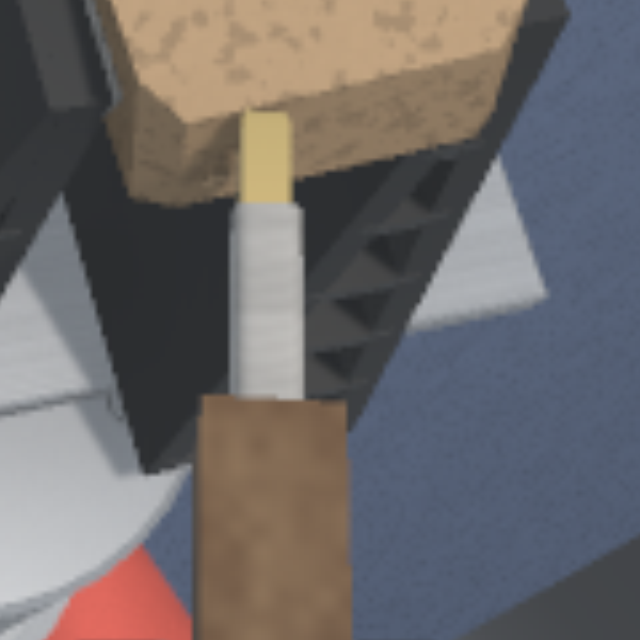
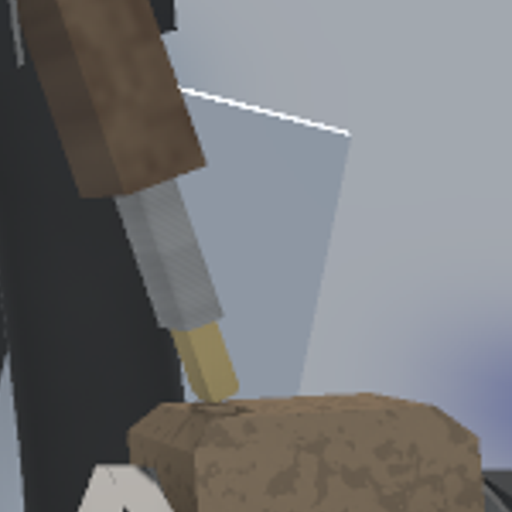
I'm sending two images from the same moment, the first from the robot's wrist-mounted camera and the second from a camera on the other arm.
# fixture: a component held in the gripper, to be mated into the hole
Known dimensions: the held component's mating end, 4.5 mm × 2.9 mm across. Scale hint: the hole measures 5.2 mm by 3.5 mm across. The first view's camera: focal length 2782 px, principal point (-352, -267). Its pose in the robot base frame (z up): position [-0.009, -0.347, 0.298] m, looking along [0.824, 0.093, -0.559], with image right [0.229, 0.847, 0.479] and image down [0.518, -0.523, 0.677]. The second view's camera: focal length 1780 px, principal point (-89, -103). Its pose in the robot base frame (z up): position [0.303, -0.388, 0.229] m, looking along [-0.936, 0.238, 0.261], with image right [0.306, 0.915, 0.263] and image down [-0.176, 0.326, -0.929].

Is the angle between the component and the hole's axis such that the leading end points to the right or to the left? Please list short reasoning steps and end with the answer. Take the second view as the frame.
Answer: Leading end at (218, 396)
30 mm back along its center line: (104, 76)
If it were straight, that would be at (198, 59)
The difference has a component of 93.4 px to the left
At about 11.03 px/mm, that's 93.4 / 11.03 = 8.5 mm
Its rear end leans asin(8.5 / 30) = 16° that way, so its leading end points to the right
=> Right
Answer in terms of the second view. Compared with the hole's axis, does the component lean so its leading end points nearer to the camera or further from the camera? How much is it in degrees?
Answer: Further, 7°
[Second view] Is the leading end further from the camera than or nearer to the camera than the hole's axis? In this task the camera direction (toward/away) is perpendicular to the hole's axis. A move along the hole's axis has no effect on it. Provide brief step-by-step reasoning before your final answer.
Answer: The second view: leading end at (218, 396), hole at (227, 409)
The first view: leading end at (263, 123), hole at (234, 160)
Let g be the gap along the axis, d the offset away from the second view's camera, and s the offset to the right in the second view
s ≈ -0.7 mm
In the second view it looks 1.1 mm out along the axis: 0.99 g + 0.1 d = 1.1
In the first view it looks 2.5 mm across the axis (right is positive): 0.53 d + 0.85 s = 2.5
Solving: g = 0.5 mm, d = 5.8 mm
=> Further
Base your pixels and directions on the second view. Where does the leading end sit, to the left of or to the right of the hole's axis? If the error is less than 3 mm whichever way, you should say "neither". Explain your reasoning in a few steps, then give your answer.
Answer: Leading end at (218, 396), hole at (227, 409)
Gap along the axis ≈ 0.5 mm
Pushed straight in, it lands at (218, 402)
Its miss has a component of 8.2 px to the left
Scale that way ≈ 11.6 px/mm
Offset = 8.2 / 11.6 = 0.7 mm
=> neither
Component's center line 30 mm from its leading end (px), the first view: (268, 610)
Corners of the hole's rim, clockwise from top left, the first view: (209, 149), (263, 136), (258, 171), (205, 183)
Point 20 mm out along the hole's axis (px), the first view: (339, 457)
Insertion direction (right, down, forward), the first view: [-0.20, -0.80, 0.56]
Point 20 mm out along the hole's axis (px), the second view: (213, 173)
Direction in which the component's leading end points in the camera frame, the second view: [0.33, 0.94, -0.10]
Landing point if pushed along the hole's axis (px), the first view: (261, 116)
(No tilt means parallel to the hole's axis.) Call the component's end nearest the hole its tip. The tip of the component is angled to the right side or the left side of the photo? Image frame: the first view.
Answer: It is angled to the right side.
